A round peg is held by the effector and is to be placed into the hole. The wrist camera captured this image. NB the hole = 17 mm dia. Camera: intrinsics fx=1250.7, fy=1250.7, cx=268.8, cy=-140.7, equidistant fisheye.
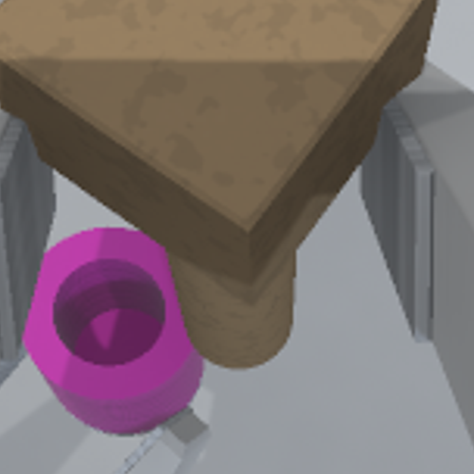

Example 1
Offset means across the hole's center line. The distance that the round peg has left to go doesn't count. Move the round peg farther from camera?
Yes
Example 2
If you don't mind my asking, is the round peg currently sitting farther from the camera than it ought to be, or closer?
closer
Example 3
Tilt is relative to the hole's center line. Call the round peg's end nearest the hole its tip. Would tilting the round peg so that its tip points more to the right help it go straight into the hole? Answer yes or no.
no
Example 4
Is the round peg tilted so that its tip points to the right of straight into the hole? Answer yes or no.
yes
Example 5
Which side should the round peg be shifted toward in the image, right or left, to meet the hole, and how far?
Left, 18.8 mm
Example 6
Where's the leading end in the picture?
x=238, y=317
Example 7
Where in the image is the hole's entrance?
x=109, y=311
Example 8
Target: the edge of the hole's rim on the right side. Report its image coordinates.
x=165, y=303
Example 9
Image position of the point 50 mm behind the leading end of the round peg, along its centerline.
x=227, y=200
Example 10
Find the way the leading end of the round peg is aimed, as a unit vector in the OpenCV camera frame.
[0.00, 0.59, 0.81]
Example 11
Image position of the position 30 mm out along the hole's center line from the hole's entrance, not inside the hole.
x=88, y=249
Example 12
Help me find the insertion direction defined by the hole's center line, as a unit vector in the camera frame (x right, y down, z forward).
[-0.03, 0.59, 0.81]
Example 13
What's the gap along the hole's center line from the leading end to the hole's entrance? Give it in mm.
1.3 mm
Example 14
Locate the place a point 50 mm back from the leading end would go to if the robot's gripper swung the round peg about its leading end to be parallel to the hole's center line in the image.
x=240, y=200
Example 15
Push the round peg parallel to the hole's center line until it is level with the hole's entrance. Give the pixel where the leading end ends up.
x=238, y=319
